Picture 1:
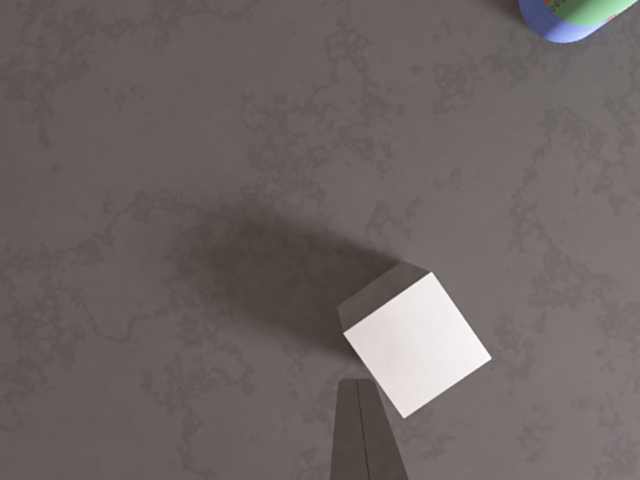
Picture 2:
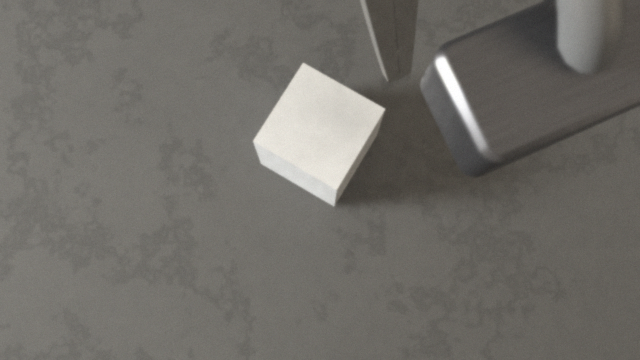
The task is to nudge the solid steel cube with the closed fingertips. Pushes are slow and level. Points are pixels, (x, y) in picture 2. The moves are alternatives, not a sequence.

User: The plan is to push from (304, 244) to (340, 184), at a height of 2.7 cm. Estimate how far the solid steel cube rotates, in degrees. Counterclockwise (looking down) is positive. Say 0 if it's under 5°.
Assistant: 24

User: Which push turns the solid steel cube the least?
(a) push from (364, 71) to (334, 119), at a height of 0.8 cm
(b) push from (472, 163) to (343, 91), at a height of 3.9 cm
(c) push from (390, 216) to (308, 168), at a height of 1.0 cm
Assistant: (a)

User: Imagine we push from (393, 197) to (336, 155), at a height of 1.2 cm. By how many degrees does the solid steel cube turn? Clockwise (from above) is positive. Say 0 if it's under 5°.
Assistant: 0
